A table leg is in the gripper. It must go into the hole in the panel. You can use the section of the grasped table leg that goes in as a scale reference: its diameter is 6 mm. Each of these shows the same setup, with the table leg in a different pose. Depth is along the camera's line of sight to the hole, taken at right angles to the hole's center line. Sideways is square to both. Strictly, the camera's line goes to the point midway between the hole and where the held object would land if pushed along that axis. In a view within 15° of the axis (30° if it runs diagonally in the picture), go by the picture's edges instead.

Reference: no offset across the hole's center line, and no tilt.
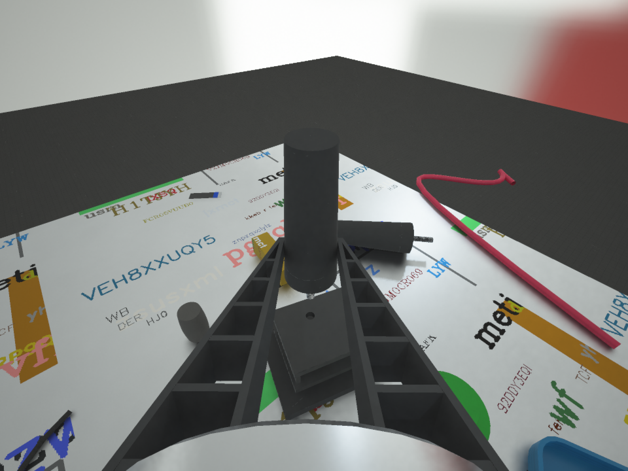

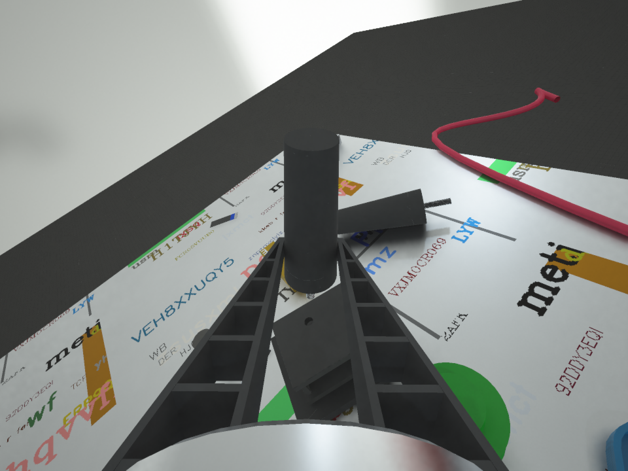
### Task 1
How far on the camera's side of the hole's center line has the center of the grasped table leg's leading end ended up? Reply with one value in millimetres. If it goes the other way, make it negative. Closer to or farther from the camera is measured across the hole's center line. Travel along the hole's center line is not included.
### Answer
-6.2
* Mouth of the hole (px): [308, 321]
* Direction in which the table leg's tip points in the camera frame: [-0.01, 0.75, 0.66]
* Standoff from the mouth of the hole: 13.4 mm

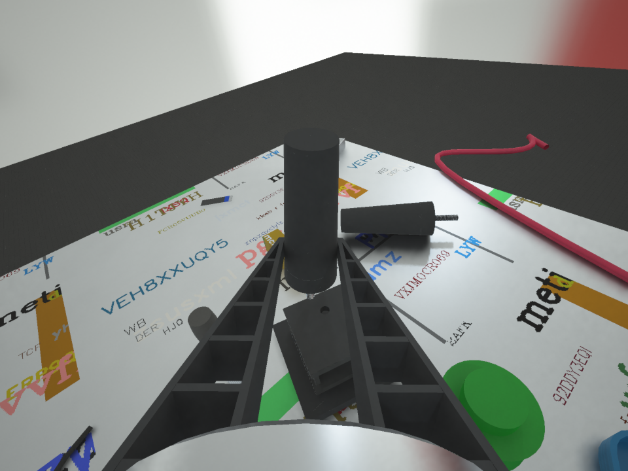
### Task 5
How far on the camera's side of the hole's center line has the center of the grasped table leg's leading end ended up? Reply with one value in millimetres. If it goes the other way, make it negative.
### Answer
-8.9
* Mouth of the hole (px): [324, 310]
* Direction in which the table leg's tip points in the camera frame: [-0.01, 0.75, 0.66]
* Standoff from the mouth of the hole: 6.6 mm

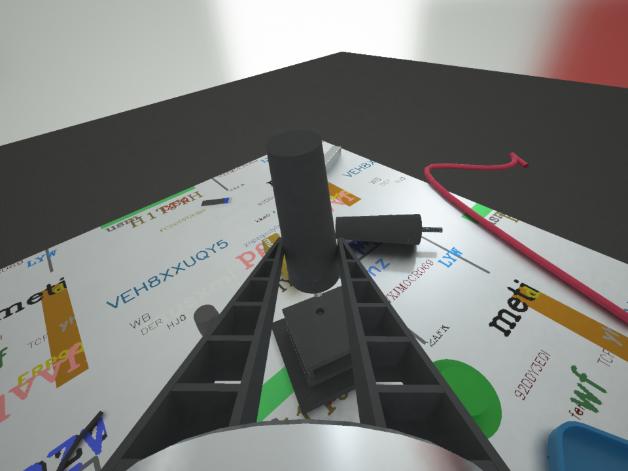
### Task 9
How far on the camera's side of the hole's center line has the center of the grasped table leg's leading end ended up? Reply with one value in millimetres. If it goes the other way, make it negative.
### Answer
3.0
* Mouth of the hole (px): [320, 311]
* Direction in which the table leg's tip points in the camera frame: [0.10, 0.72, 0.68]
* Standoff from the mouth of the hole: 25.5 mm

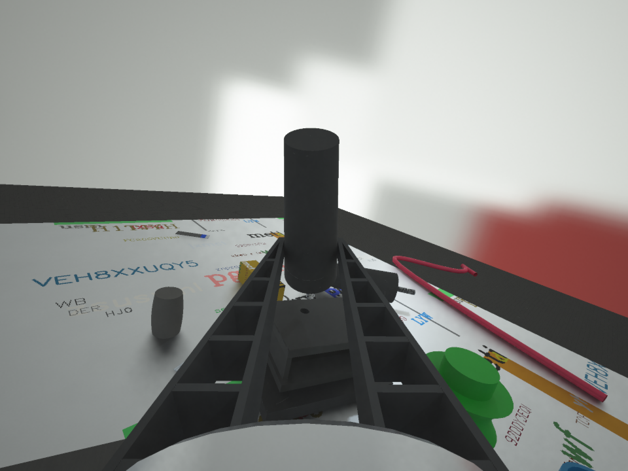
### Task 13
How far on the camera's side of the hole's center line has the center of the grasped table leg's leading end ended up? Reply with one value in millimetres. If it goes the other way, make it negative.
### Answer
-2.1
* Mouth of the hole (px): [304, 310]
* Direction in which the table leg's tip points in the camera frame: [-0.01, 0.75, 0.66]
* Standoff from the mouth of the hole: 10.8 mm
